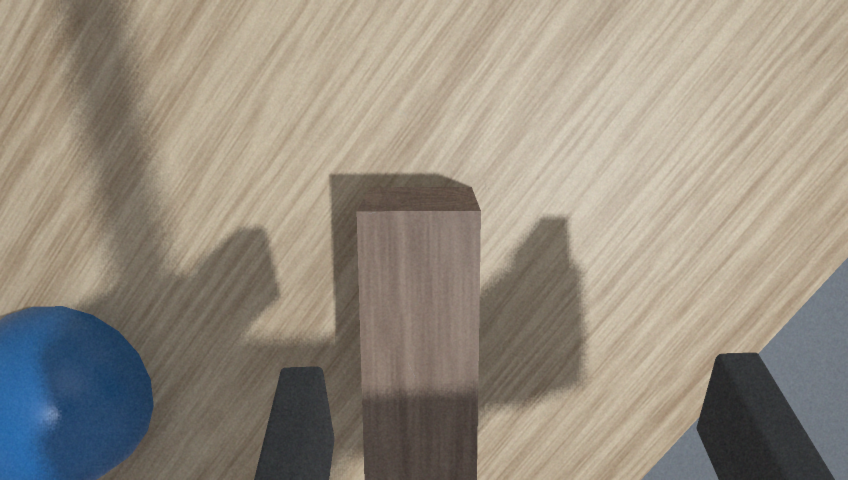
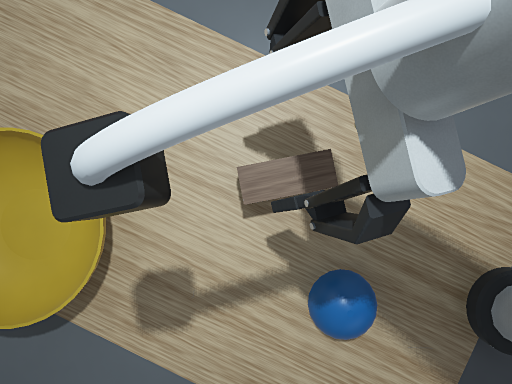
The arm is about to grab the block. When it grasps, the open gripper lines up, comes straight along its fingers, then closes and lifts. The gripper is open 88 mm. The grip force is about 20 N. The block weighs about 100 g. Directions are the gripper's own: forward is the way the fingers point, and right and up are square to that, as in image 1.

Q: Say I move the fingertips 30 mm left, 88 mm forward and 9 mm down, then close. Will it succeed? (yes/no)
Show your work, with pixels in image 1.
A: Open fingertips: [276, 236] and [525, 227]
Their height above the table: 16 mm
Way in: clear.
The fingers overlap it by 36 mm from their tips.
Width at the pads: 38 mm
Once gripped, the pads press on it head-on.
Weight: about 100 g
Center of mass: [420, 329]
The pads can hold that.
Answer: yes
